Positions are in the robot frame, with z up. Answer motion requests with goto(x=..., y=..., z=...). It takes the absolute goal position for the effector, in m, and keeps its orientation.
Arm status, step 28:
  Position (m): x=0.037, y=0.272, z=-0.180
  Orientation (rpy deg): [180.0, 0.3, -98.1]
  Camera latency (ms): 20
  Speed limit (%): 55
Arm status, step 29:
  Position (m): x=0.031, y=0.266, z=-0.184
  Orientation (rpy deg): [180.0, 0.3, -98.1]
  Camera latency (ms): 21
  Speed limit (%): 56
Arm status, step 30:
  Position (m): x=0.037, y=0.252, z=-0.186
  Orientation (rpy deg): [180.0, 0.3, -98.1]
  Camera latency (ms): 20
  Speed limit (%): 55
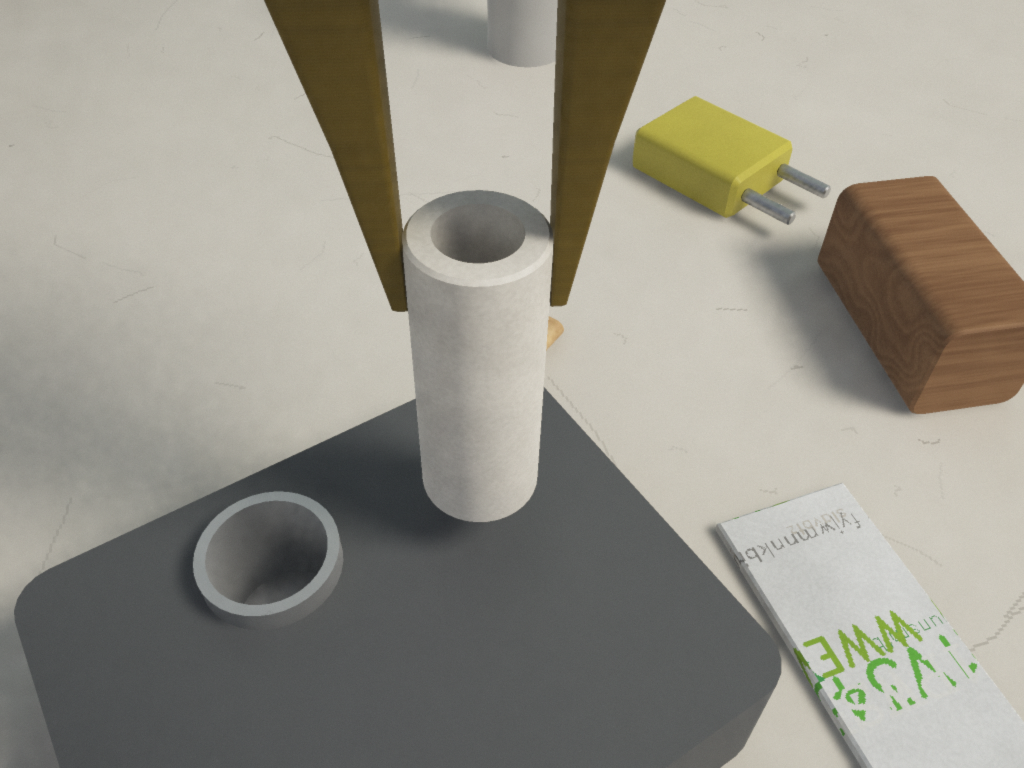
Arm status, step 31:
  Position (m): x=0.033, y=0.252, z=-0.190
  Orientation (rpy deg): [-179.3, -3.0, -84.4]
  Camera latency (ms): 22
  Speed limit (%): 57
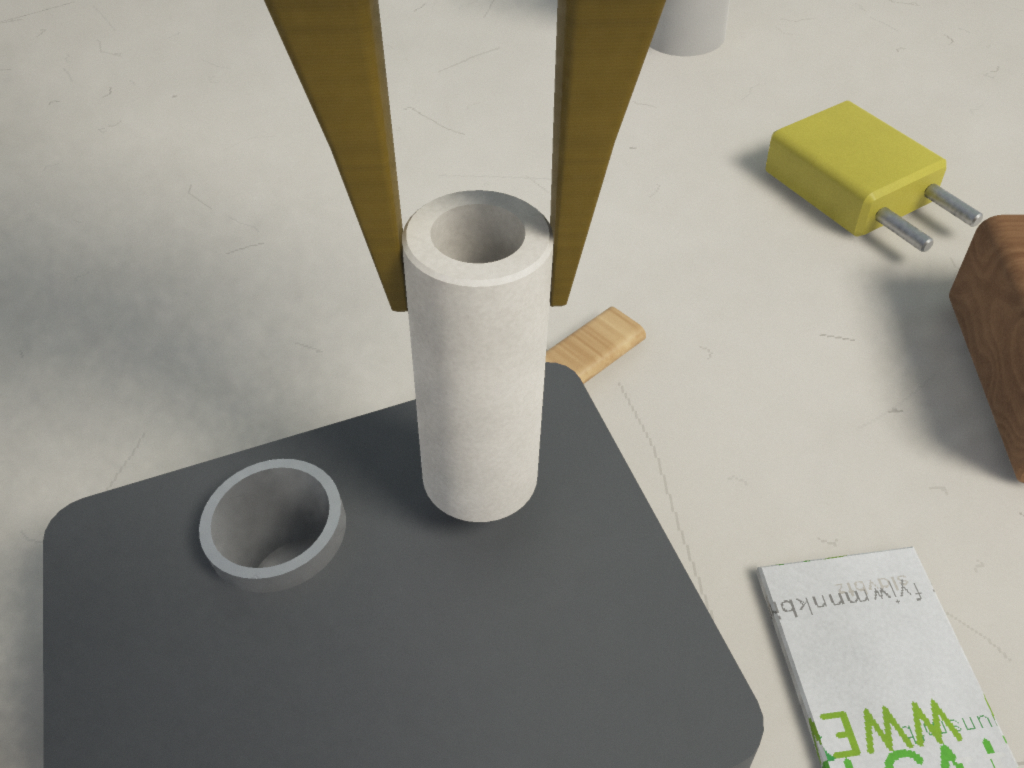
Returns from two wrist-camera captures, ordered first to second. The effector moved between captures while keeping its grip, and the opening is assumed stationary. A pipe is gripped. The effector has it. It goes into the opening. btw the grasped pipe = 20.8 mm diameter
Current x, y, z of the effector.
x=0.033, y=0.252, z=-0.190
